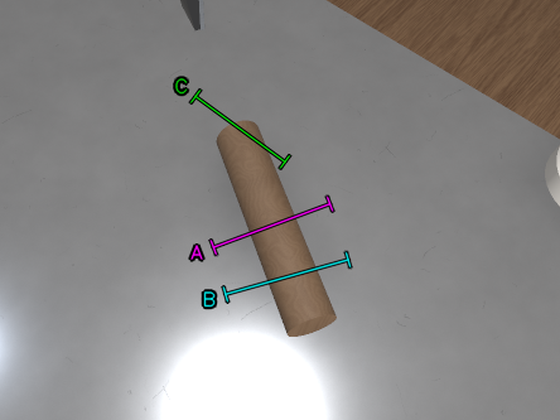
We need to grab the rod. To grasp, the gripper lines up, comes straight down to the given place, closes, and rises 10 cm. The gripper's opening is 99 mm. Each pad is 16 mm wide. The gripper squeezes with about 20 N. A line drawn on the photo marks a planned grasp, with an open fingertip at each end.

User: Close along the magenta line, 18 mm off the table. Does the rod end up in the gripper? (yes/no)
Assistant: yes
